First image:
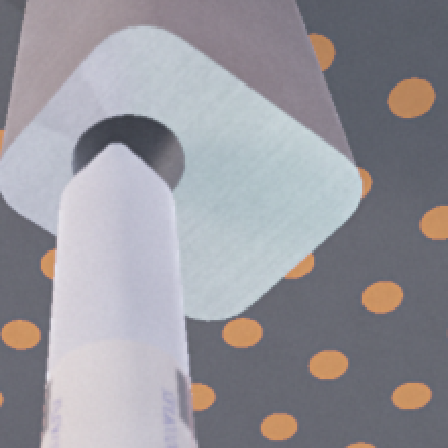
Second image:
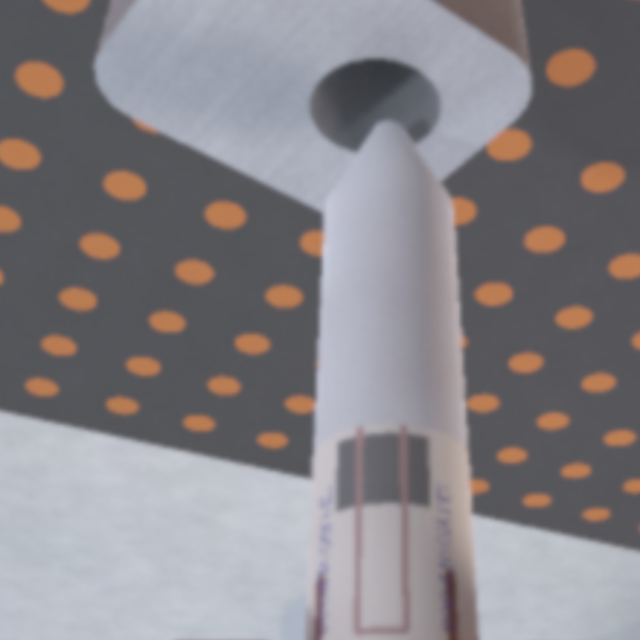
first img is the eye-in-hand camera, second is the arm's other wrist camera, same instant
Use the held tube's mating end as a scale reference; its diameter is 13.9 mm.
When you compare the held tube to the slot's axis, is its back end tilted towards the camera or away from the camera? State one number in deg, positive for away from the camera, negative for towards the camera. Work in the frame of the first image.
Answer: 0
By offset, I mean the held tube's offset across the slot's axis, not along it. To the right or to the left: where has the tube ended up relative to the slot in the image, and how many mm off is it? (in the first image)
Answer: To the left, 1.5 mm
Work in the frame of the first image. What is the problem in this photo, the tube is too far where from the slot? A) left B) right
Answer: A
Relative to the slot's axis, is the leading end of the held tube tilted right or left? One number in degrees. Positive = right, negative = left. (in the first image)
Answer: 0
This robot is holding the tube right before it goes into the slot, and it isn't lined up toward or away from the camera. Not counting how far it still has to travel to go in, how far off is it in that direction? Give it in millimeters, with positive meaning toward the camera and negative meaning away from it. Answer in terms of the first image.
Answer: +2.3 mm
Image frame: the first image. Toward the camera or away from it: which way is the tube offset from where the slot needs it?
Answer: Toward
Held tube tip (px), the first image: (116, 154)
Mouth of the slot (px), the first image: (128, 163)
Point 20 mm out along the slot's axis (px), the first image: (130, 256)
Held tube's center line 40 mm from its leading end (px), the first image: (118, 374)
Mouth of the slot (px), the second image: (375, 108)
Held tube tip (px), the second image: (388, 131)
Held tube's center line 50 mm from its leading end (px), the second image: (391, 541)
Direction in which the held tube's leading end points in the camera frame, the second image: [0.02, -0.77, 0.64]
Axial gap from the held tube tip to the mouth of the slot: 0.14 cm
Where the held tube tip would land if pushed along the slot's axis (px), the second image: (388, 123)
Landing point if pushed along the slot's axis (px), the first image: (116, 148)
